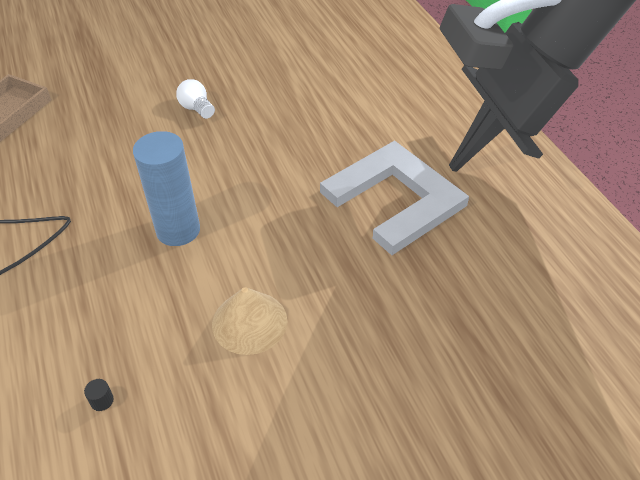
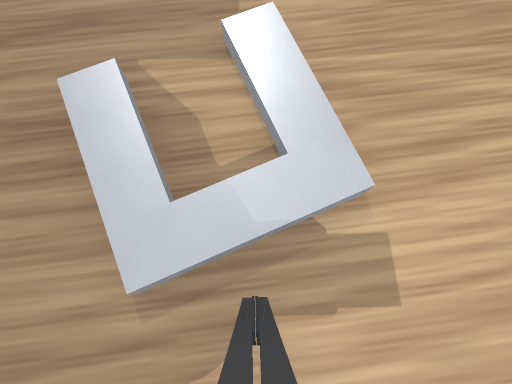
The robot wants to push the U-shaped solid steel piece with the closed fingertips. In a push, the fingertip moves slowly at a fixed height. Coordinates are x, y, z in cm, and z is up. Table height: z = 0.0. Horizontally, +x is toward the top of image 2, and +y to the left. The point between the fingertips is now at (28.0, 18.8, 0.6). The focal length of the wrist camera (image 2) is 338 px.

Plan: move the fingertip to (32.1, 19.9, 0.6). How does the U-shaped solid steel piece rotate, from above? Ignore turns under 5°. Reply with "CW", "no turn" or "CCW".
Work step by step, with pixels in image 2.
The push goes from (255, 302) to (228, 197).
In image 2, it goes mostly up.
The center of mass is at (217, 150).
The push's line passes through the center of mass.
Pushing up, through the center of mass, slides it with almost no turn.
Answer: no turn

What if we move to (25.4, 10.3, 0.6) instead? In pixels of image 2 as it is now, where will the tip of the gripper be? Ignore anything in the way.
(490, 377)

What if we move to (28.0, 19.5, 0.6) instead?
(235, 302)
